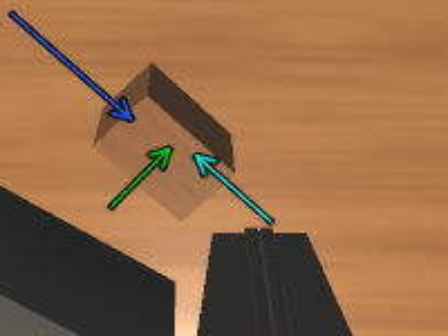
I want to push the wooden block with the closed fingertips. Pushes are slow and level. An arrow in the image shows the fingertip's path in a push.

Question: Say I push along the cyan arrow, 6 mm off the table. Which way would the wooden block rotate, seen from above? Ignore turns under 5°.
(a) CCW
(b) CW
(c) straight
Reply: c
